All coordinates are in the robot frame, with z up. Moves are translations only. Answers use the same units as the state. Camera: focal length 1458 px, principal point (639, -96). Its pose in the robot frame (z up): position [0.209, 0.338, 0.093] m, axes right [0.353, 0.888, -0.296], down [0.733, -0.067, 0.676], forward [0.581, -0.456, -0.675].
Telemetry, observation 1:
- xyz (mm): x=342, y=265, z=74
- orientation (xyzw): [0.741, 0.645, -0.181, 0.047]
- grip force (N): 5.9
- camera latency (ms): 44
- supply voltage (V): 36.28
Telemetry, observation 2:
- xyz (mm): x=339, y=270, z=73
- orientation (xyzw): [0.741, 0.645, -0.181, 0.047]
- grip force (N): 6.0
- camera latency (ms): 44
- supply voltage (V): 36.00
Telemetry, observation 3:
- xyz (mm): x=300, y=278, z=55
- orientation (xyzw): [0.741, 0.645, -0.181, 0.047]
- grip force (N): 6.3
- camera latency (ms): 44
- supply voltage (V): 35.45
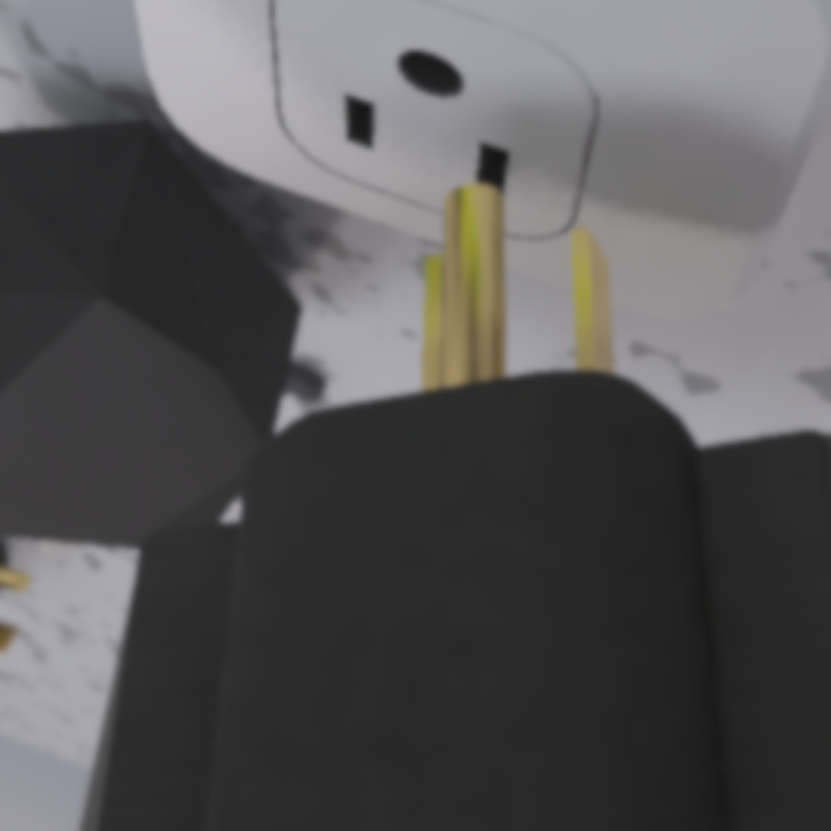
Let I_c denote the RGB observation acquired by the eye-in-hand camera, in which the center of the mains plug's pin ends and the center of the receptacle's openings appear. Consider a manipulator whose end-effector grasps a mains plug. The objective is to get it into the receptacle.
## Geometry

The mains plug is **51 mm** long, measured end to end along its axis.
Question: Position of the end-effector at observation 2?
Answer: x=339, y=270, z=73
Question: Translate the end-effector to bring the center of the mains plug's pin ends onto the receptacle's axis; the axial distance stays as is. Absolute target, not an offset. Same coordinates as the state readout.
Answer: x=295, y=270, z=55
